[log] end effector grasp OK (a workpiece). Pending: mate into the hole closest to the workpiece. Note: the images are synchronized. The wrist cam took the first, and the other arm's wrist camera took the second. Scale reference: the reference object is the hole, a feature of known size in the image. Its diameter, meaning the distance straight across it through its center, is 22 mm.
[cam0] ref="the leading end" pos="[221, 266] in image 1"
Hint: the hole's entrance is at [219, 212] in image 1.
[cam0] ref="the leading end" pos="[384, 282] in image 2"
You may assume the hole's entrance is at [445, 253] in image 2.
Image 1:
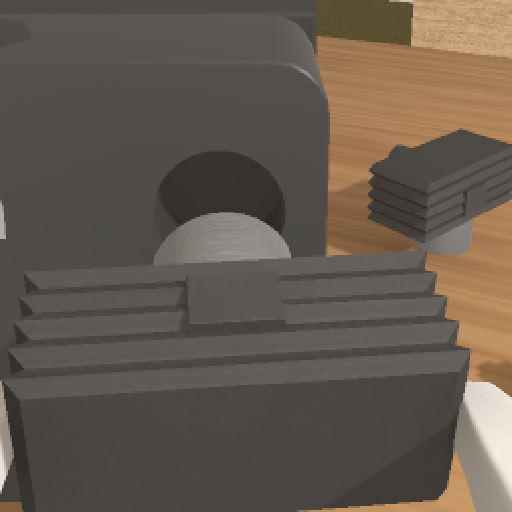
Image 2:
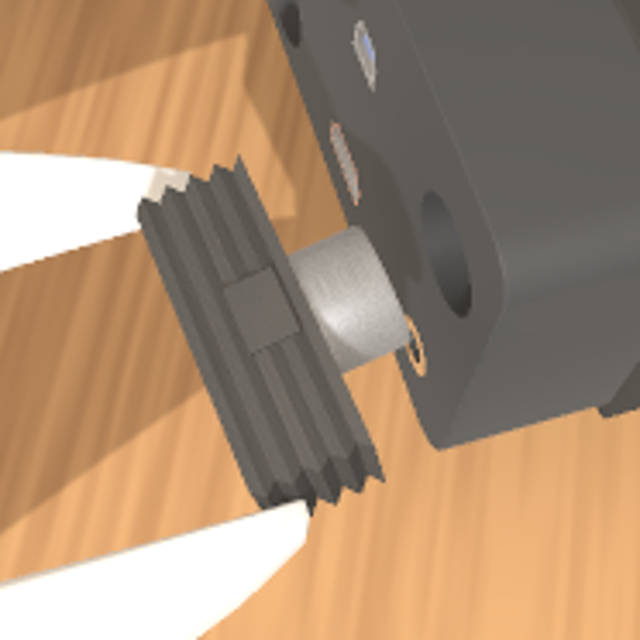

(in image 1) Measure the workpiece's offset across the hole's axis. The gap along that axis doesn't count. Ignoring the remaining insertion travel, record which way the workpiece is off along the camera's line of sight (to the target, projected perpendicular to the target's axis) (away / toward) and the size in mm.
Away, 4 mm
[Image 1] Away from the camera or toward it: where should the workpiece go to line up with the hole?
Toward it
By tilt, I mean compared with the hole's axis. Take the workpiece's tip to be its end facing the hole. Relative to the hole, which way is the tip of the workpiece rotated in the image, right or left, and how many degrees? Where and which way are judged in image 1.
Left, 7 degrees
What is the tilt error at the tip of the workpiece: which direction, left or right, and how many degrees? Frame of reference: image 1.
Left, 7°
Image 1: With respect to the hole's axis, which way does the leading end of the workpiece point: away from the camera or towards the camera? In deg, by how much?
11° towards
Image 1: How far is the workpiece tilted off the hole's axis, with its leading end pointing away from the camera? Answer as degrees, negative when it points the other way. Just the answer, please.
-11
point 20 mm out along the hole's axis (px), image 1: [214, 274]
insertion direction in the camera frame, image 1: [0.02, -0.26, 0.97]
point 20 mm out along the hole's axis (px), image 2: [332, 283]
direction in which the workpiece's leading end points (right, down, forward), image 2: [0.91, -0.40, 0.07]
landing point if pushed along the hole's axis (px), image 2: [443, 267]
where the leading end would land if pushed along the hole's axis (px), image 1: [223, 234]
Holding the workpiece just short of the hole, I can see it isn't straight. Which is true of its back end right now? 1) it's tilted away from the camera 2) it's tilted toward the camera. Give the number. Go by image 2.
1
